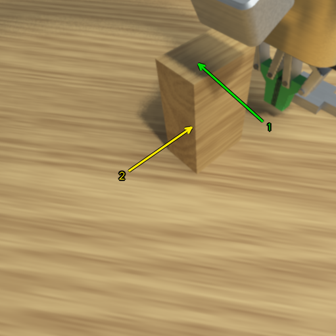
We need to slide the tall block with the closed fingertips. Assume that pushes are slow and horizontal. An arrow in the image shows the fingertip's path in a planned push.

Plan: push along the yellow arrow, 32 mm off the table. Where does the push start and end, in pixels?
From (129, 170) to (191, 127)

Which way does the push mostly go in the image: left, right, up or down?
right

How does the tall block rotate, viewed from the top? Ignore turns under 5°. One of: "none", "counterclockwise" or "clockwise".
none
